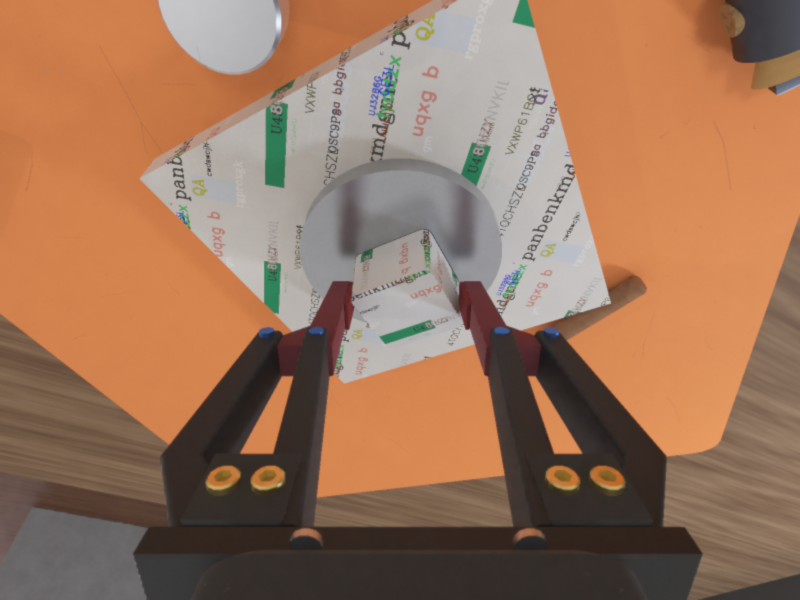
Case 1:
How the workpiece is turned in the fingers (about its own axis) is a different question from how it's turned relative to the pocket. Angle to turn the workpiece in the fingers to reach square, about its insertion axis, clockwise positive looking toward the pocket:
+27°
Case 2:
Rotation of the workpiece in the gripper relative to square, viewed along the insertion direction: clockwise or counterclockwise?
Counterclockwise
